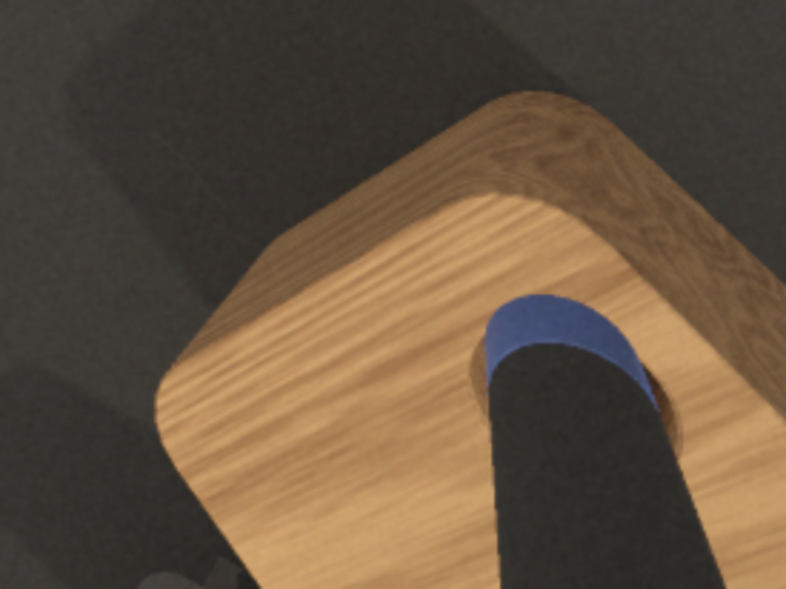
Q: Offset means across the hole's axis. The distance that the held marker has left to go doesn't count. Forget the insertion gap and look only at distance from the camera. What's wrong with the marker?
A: Too close to the camera.
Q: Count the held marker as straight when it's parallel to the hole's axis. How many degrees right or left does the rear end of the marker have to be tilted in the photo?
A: 6° left.
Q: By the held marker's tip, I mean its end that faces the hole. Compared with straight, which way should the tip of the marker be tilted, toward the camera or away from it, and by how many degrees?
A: Toward the camera, 4°
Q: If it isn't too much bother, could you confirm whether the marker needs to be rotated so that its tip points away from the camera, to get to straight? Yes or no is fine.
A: No
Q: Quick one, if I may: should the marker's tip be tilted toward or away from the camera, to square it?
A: Toward
